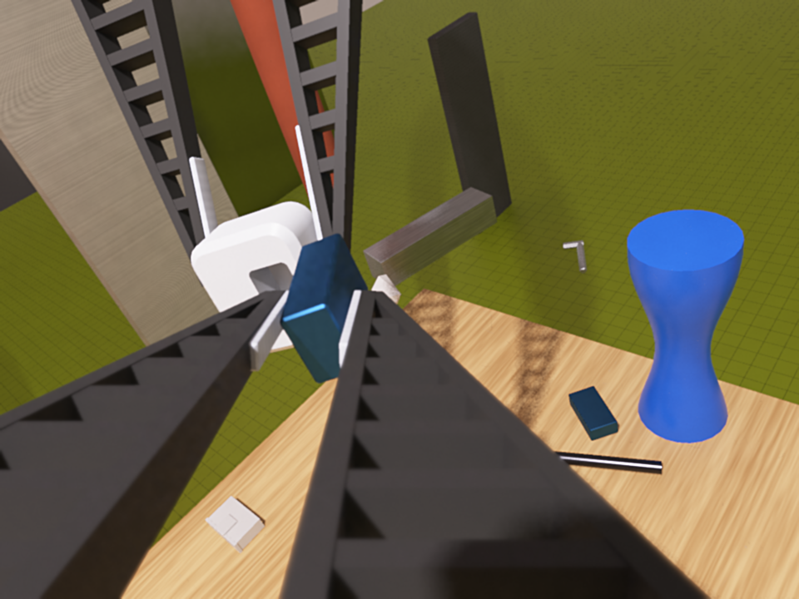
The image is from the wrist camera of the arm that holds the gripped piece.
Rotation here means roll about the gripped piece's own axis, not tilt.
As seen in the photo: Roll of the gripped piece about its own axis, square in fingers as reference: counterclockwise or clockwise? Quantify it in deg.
Counterclockwise, 22°

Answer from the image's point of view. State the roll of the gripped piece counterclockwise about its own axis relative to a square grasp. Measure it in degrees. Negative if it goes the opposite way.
22

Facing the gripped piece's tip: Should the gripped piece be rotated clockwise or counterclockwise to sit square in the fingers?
Counterclockwise

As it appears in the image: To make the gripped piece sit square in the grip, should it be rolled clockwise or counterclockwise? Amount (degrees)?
Clockwise, 22°
